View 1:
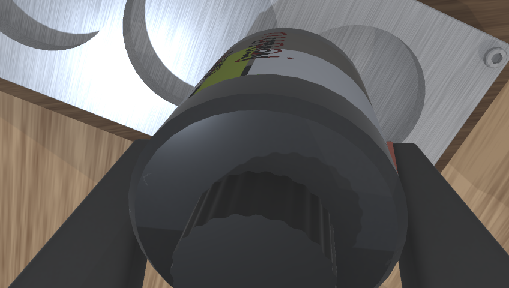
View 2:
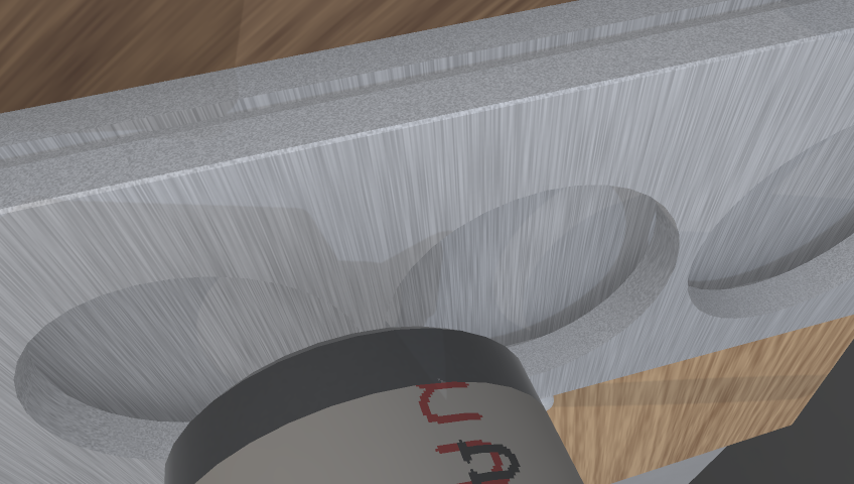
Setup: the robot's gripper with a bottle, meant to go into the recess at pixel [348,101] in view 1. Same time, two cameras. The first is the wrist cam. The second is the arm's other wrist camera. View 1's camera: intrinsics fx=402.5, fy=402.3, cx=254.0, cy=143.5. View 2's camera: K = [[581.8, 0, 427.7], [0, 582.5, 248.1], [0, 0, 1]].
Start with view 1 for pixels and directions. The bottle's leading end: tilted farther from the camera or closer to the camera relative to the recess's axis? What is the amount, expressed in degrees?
Farther, 2 degrees
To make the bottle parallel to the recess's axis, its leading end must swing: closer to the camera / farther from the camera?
Closer
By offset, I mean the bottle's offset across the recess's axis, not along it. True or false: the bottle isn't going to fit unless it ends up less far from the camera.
False
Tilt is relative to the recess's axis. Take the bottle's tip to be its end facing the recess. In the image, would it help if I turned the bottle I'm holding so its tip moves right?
No
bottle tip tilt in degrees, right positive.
4
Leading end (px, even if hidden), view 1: (283, 107)
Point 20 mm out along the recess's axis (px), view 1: (359, 122)
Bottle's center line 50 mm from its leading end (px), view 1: (268, 193)
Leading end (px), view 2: (358, 433)
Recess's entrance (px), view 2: (208, 384)
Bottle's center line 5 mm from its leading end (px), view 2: (366, 466)
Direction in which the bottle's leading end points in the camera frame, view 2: [-0.31, -0.68, 0.67]
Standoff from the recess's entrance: 17.8 mm
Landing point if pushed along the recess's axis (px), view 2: (340, 331)
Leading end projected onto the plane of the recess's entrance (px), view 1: (283, 90)
